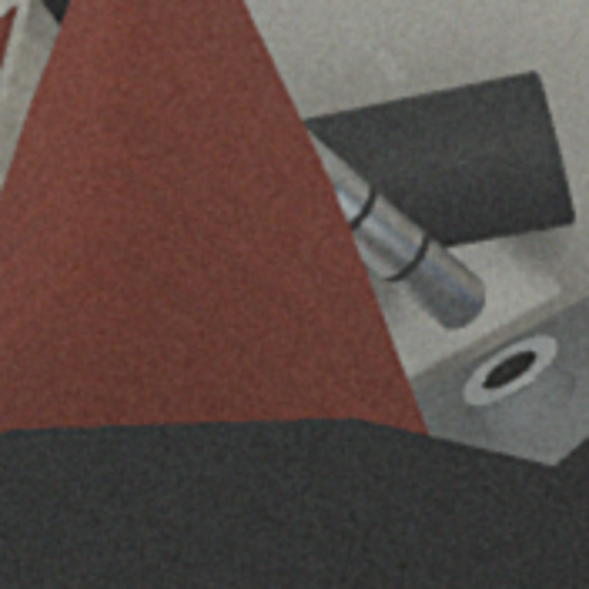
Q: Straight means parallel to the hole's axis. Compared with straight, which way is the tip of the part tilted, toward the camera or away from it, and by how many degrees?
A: Away from the camera, 12.0°

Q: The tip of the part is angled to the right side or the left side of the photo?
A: It is angled to the right side.

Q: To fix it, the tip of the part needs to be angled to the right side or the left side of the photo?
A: It needs to be angled to the left side.

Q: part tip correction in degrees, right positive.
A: -14.9
